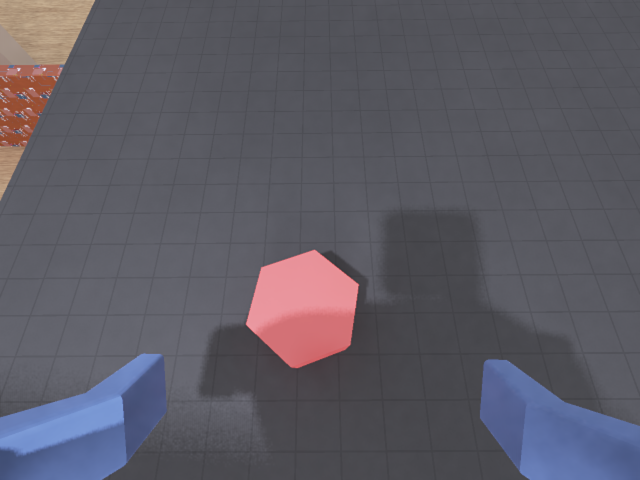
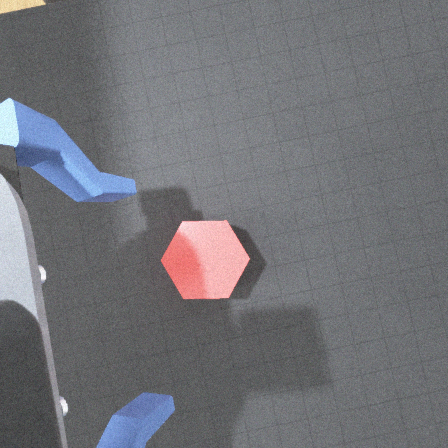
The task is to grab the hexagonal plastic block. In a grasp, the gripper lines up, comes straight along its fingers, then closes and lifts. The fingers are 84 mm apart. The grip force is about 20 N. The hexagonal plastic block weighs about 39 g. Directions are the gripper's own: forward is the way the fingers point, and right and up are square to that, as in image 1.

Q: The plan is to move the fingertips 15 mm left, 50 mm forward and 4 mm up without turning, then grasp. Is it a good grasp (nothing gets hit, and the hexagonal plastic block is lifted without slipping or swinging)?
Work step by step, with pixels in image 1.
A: Open fingertips: (189, 306) and (386, 309)
Their height above the table: 20 mm
Way in: clear.
The fingers overlap it by 17 mm from their tips.
Width at the pads: 41 mm
Once gripped, the pads press on it head-on.
Weight: about 39 g
Center of mass: (305, 311)
The pads can hold that.
Answer: Yes.
